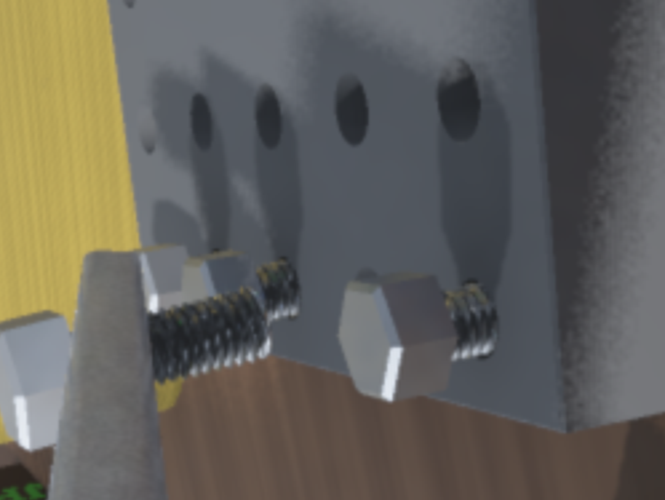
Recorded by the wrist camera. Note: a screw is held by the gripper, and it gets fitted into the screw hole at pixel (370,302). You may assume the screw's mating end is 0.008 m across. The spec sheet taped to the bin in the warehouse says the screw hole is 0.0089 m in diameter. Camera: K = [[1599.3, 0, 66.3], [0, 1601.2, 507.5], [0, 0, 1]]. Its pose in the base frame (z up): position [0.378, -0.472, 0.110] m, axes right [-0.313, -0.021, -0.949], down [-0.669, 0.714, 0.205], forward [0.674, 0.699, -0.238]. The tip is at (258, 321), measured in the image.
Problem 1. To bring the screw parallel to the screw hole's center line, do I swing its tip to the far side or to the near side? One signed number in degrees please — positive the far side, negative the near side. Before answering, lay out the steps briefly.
Tip at (258, 321)
20 mm back along its center line: (79, 368)
If it were straight, that would be at (79, 355)
The difference has a component of 2.6 px to the far side
At about 2.55 px/mm, that's 2.6 / 2.55 = 1.0 mm
Its tail end leans asin(1.0 / 20) = 3° that way, so its tip points to the near side
Answer: +3
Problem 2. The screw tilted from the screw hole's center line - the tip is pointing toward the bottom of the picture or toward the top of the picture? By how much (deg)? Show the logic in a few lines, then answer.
Tip at (258, 321)
20 mm back along its center line: (79, 368)
If it were straight, that would be at (79, 355)
The difference has a component of 12.4 px toward the bottom of the picture
At about 9.72 px/mm, that's 12.4 / 9.72 = 1.3 mm
Its tail end leans asin(1.3 / 20) = 4° that way, so its tip points toward the top of the picture
Answer: 4 degrees up
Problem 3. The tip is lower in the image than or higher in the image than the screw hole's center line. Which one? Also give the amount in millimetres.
0.3 mm higher
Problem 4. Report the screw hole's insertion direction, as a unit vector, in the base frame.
[0.00, 0.00, -1.00]
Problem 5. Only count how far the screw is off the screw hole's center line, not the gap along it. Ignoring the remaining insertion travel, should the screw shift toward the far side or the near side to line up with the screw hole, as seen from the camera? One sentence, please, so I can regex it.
It should shift toward the far side.
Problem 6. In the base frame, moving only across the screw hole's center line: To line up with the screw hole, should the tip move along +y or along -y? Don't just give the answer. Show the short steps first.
Move toward the bottom of the picture ≈ 0.3 mm, along [-0.65, 0.76, 0.00]
Move to the far side ≈ 24.8 mm, along [0.76, 0.65, 0.00]
y: 0.3 × 0.76 + 24.8 × 0.65 = 16.3 mm
Answer: +y
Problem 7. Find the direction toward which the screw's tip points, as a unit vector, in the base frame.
[0.00, -0.08, -1.00]
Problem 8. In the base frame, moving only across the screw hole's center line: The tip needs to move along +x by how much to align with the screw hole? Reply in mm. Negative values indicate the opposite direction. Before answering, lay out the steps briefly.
Move toward the bottom of the picture ≈ 0.3 mm, along [-0.65, 0.76, 0.00]
Move to the far side ≈ 24.8 mm, along [0.76, 0.65, 0.00]
x: 0.3 × -0.65 + 24.8 × 0.76 = 18.7 mm
Answer: +18.7
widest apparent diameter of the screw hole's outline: 72 px
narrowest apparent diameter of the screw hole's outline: 31 px
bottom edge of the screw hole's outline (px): (376, 337)
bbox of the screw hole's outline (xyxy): [354, 266, 387, 337]
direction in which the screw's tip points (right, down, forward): [0.95, -0.26, 0.18]
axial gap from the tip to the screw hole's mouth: 25.0 mm
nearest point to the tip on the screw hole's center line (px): (183, 338)
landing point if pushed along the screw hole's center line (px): (468, 280)
